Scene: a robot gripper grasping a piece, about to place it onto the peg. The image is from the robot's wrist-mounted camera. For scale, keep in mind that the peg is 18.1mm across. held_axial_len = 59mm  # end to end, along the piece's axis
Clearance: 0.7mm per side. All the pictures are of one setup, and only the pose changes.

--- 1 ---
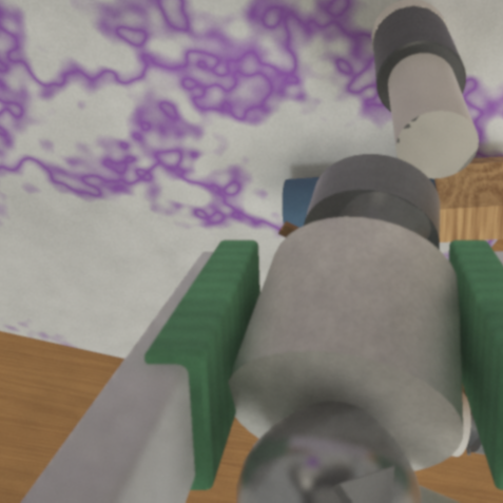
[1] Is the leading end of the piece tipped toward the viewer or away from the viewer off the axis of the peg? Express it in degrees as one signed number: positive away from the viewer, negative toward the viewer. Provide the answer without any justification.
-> 0
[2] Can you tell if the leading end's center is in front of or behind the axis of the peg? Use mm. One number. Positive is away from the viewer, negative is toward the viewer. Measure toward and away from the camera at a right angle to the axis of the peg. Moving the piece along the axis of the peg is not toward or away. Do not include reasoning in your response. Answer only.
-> 2
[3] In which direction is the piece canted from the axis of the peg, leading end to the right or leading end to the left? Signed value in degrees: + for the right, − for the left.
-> 9
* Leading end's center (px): (376, 203)
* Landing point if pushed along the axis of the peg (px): (374, 162)

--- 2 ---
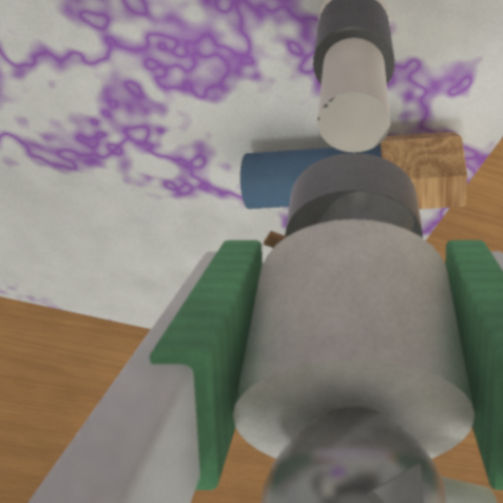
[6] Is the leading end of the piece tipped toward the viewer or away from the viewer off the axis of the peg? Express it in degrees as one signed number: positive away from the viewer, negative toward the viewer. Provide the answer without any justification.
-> 0
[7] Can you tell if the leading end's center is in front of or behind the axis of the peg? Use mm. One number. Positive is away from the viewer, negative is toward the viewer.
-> 0
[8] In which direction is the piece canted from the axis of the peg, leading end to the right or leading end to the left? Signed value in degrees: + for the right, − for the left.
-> 0
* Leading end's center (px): (353, 201)
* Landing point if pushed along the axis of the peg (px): (353, 123)

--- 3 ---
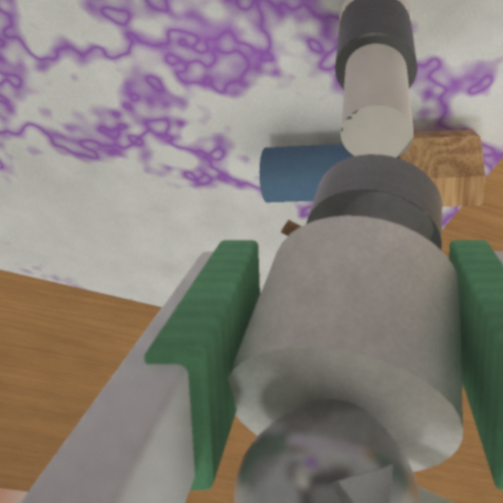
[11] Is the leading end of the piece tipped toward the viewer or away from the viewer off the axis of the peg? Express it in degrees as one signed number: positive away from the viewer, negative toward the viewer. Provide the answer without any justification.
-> 5
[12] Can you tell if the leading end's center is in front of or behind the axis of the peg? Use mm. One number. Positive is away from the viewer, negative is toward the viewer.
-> -3
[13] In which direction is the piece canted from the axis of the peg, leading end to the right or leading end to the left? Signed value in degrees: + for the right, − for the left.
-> 8
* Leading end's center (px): (378, 203)
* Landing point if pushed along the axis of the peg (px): (377, 123)

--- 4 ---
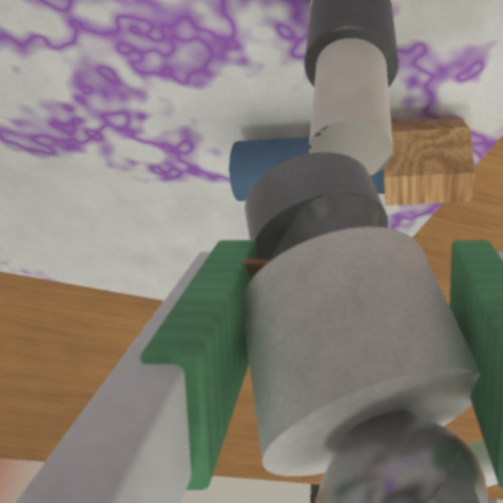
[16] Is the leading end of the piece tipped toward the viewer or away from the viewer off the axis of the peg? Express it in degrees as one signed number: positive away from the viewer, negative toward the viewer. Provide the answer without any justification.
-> 2
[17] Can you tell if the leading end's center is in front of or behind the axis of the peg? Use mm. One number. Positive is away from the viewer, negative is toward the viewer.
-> 1
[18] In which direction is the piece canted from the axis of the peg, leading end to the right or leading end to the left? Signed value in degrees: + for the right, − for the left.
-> -17
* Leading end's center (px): (309, 198)
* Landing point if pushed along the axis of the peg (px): (313, 153)
